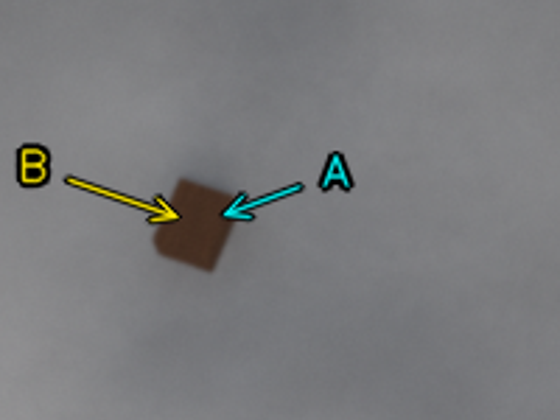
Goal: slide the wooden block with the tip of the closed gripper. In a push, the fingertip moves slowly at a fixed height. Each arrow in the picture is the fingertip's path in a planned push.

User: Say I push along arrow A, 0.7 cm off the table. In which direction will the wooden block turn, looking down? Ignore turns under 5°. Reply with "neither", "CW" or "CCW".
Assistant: CCW
